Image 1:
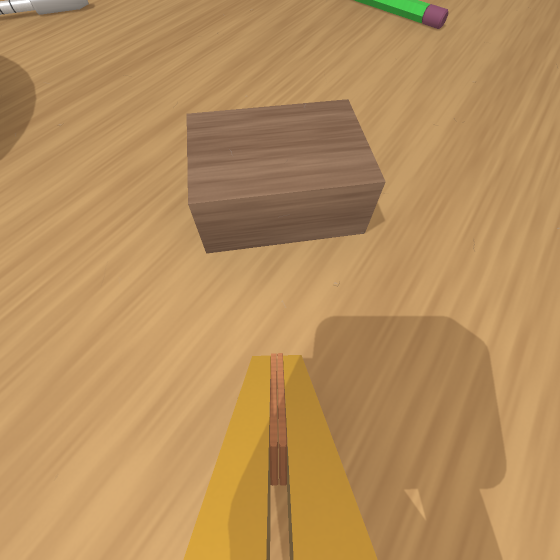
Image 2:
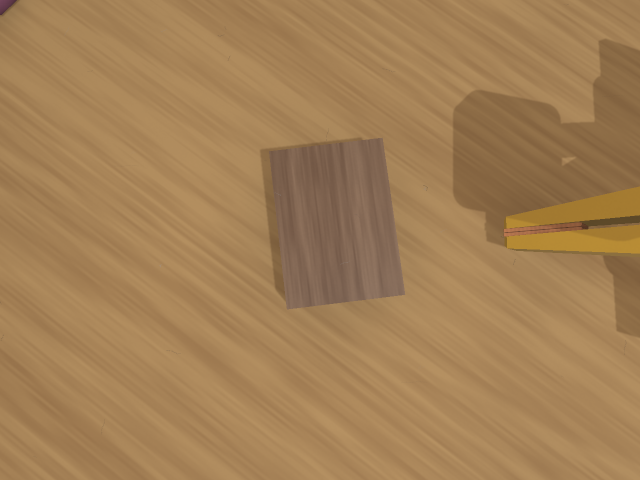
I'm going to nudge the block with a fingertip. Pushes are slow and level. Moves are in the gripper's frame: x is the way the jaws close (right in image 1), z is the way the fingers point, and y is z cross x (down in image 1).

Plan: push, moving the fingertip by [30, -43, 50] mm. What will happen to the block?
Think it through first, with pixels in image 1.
The push goes from [277, 369] to [352, 194].
In image 1, it goes mostly up.
The center of mass is at [278, 175]. Projected to the push's height, it's at [278, 181].
The push's line passes right of the center of mass.
Pushing up, right of the center of mass, turns it counterclockwise.
Answer: It slides, and turns counterclockwise by about 20° (seen from above).
